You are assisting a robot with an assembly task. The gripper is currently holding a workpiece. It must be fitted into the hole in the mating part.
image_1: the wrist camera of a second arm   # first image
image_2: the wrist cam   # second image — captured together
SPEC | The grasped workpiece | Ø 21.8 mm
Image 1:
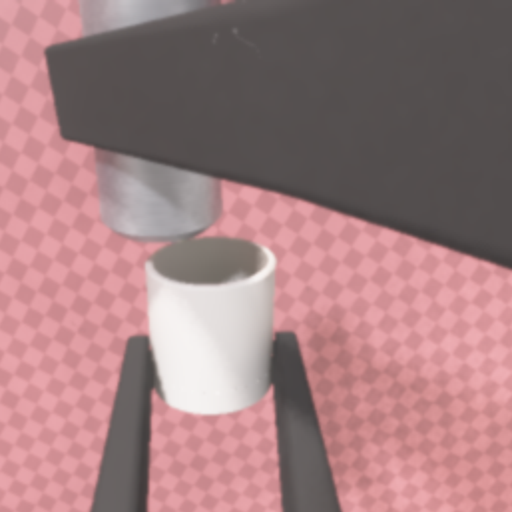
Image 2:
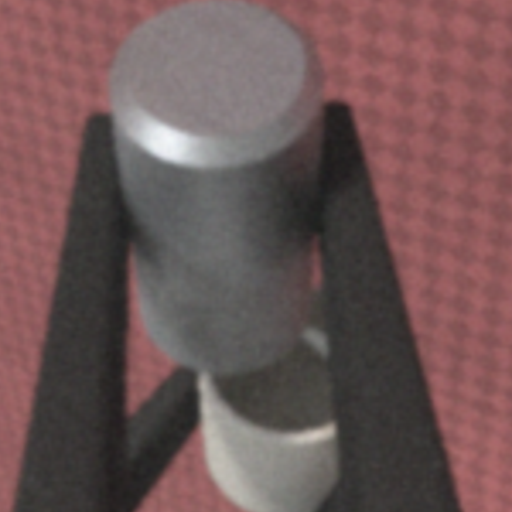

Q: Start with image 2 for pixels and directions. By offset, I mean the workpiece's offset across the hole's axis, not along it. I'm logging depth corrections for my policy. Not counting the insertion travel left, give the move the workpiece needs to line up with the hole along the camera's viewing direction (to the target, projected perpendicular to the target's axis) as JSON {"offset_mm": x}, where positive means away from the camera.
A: {"offset_mm": -2.9}

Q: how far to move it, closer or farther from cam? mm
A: closer, 2.9 mm

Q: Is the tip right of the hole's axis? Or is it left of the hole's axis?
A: Left

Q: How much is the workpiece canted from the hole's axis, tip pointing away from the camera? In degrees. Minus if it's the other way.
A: 0
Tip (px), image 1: [162, 223]
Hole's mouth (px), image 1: [210, 260]
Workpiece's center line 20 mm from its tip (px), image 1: [155, 104]
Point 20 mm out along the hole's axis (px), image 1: [208, 149]
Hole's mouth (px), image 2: [291, 357]
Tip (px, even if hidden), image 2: [225, 307]
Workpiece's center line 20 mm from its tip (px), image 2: [221, 218]
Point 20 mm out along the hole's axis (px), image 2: [294, 277]
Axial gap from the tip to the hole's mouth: 8.3 mm
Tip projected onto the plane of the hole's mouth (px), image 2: [226, 338]
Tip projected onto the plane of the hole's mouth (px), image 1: [164, 267]

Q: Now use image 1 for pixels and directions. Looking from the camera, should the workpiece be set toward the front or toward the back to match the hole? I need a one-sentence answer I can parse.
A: It should be set toward the back.

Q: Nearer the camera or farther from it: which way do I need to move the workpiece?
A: Farther from it.

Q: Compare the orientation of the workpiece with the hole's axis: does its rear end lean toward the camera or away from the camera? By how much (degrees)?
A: 0°
